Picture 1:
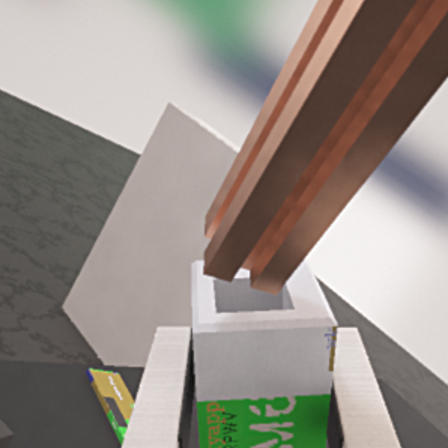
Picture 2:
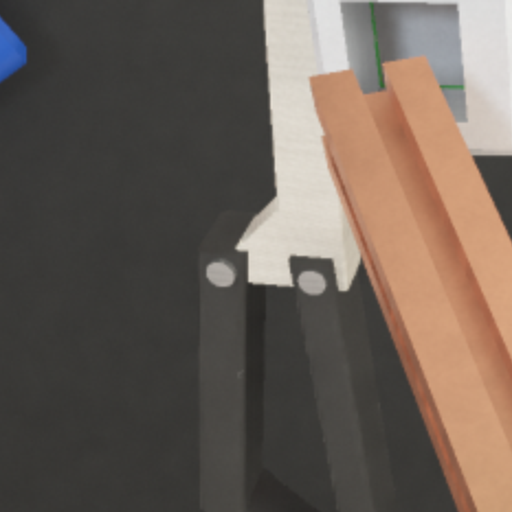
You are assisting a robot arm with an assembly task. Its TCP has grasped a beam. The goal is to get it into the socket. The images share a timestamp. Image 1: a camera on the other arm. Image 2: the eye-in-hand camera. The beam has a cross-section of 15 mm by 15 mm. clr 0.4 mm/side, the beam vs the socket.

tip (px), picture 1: (240, 255)
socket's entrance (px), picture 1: (251, 293)
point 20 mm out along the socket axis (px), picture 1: (252, 199)
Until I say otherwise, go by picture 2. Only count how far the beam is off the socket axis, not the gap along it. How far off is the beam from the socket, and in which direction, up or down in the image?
3.9 mm down
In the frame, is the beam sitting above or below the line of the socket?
Below
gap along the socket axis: 10.4 mm
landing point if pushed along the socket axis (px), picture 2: (389, 92)
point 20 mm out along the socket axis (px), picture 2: (377, 103)
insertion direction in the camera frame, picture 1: [0.01, 0.85, 0.53]
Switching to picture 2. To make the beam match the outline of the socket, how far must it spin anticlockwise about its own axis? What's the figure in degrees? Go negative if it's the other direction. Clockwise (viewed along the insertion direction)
-1
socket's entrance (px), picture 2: (405, 63)
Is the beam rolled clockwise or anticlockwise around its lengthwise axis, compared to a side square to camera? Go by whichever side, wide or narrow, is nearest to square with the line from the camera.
clockwise
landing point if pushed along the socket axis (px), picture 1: (240, 302)
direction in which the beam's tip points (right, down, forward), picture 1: [-0.41, 0.51, 0.76]
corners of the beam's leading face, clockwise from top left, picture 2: (308, 76), (424, 55), (435, 146), (328, 168)
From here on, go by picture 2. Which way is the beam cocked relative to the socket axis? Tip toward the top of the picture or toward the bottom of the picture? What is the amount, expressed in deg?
24 degrees up
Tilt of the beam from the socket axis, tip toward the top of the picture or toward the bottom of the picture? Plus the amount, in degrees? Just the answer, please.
24 degrees up
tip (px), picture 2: (375, 113)
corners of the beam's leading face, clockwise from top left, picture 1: (205, 216), (273, 238), (276, 295), (203, 274)
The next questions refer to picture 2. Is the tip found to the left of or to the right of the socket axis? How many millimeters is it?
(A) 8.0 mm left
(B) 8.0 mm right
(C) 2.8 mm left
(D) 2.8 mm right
C
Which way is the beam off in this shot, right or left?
It's off to the left.
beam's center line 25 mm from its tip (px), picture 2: (430, 245)
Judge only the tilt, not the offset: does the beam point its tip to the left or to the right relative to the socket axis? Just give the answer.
left
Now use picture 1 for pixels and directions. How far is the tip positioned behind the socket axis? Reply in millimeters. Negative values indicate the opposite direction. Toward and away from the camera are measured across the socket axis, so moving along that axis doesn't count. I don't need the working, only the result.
-4.2
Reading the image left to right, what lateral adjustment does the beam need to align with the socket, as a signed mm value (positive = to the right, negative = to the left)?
+2.3 mm
